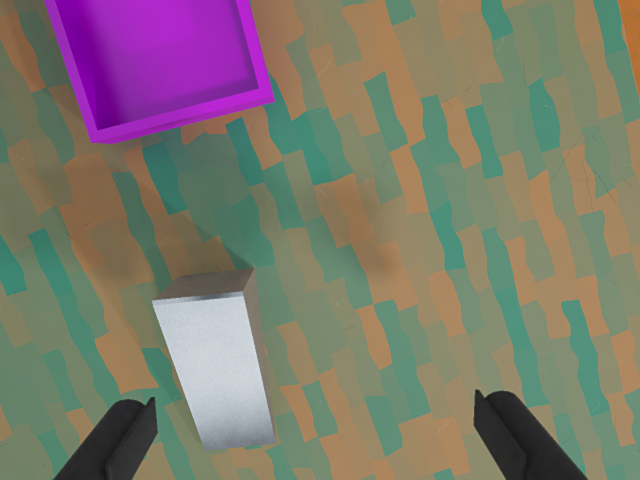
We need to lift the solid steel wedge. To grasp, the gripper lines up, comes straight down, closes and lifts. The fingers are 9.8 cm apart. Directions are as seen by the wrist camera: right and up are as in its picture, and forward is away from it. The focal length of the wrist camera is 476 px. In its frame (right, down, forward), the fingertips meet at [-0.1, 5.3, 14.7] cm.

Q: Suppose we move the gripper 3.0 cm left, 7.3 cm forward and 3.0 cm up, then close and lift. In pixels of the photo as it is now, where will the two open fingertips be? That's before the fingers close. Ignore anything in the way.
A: [146, 292] and [358, 287]

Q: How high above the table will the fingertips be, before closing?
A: 0.7 cm

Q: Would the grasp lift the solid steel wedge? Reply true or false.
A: true
